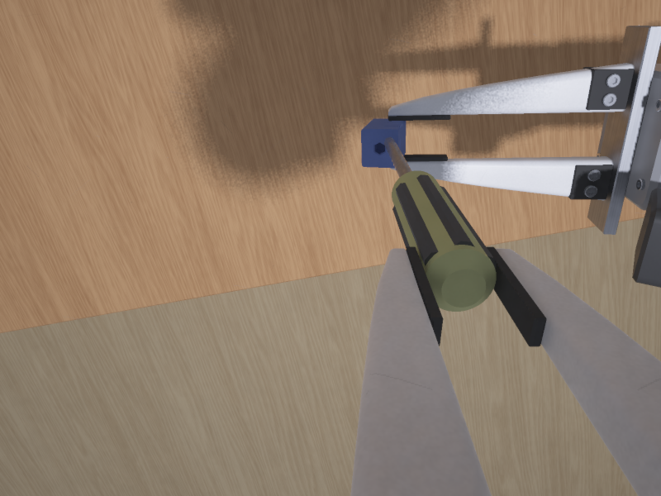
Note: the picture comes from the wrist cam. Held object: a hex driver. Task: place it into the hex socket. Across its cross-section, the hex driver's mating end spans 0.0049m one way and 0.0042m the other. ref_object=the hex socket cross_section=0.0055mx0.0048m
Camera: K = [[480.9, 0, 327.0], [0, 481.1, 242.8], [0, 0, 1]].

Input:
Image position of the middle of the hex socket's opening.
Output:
[379, 148]

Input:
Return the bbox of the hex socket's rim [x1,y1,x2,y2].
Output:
[374, 143, 384, 154]

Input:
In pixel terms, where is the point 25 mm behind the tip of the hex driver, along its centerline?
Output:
[396, 156]

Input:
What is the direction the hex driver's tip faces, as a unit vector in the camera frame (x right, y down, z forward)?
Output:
[0.00, -0.42, 0.91]

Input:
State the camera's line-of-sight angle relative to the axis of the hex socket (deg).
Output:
18°

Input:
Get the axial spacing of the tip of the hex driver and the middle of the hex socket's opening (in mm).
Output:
2.5 mm

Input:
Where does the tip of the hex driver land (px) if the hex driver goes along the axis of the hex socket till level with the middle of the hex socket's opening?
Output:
[390, 140]

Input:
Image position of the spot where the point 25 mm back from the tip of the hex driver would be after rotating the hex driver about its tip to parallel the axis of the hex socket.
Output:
[377, 156]

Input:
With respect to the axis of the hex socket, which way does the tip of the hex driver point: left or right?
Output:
left

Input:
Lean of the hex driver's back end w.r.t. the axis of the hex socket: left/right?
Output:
right

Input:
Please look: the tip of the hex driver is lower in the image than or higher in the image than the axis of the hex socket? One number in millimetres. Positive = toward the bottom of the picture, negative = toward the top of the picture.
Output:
-4.0

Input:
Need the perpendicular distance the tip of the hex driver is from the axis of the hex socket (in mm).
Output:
6.2 mm
